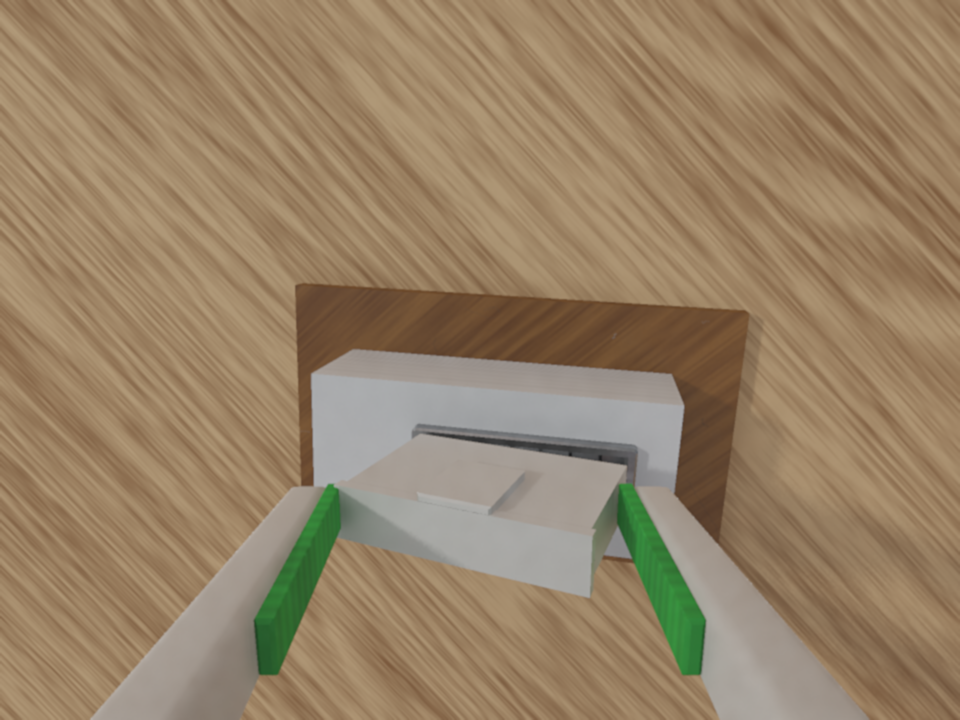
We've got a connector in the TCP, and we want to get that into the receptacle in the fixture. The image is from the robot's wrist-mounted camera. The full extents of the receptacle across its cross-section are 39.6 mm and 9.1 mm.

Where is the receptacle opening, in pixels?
[519, 469]

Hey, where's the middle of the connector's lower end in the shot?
[517, 470]

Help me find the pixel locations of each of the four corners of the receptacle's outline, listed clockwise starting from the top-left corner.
[419, 436], [628, 457], [624, 503], [418, 480]

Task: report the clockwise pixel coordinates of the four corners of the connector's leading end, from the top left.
[421, 433], [627, 465], [624, 512], [421, 475]

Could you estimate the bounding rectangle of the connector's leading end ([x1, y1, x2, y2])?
[421, 433, 627, 512]

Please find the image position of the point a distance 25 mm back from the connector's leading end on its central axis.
[457, 532]

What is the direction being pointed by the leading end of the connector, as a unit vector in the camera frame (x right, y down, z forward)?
[0.40, -0.21, 0.89]

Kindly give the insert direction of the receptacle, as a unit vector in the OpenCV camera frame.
[0.18, -0.23, 0.96]

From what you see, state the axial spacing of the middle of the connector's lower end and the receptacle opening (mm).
6.3 mm

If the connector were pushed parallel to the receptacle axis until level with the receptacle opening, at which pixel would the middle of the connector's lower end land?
[521, 457]

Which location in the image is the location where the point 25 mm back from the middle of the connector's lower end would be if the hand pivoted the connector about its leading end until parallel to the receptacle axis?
[495, 538]

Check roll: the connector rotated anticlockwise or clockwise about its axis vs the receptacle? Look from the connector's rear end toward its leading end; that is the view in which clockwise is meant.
Anticlockwise

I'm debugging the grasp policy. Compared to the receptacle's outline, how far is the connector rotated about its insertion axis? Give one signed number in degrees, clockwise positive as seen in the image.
-2°

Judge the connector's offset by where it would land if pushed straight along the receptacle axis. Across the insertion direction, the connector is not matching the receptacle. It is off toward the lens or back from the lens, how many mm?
Toward the lens, 2.4 mm.

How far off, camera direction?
2.4 mm too close to the camera.

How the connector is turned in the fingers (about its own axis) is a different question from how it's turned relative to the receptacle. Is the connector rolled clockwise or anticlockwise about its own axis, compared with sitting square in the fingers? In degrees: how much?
0°

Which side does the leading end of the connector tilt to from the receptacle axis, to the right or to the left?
Right

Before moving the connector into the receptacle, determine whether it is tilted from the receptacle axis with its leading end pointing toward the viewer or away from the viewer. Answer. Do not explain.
Toward

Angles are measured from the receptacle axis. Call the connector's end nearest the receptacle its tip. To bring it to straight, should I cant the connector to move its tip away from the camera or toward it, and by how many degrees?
Tip away from the camera, 4°
